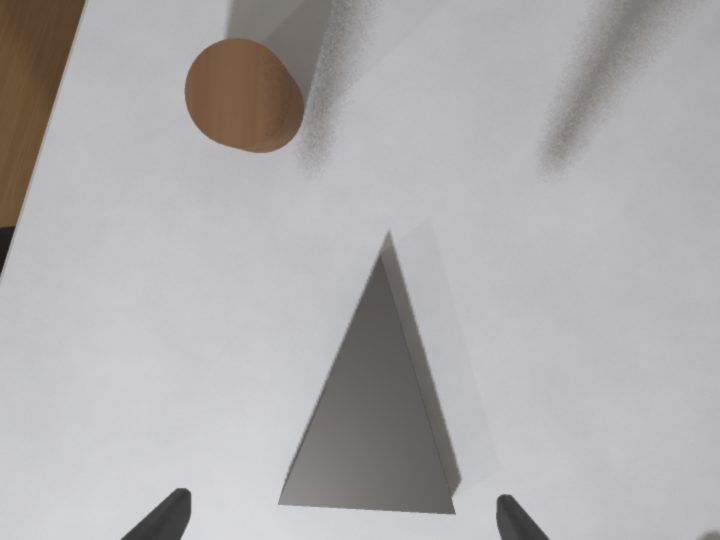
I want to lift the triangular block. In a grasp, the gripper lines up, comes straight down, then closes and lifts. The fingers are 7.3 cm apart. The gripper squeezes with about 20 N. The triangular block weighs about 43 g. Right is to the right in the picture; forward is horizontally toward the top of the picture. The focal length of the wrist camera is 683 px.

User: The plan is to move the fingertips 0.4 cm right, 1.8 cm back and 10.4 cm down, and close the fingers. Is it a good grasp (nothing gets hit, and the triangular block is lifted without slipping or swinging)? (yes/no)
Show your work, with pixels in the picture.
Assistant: Open fingertips: (270, 422) and (456, 426)
Their height above the table: 0.7 cm
Way in: clear.
The fingers overlap it by 0.7 cm from their tips.
Width at the pads: 4.9 cm
Once gripped, the pads press on it about 20° from head-on.
Weight: about 43 g
Center of mass: (371, 422), 0.1 cm horizontally from the middle of where it's gripped
The pads can hold that.
Answer: yes

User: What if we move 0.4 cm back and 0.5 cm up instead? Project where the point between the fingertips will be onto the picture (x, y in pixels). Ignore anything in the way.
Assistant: (342, 529)

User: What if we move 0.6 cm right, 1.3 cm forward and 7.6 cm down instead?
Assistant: (368, 367)

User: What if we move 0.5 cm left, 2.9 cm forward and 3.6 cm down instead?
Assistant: (330, 350)
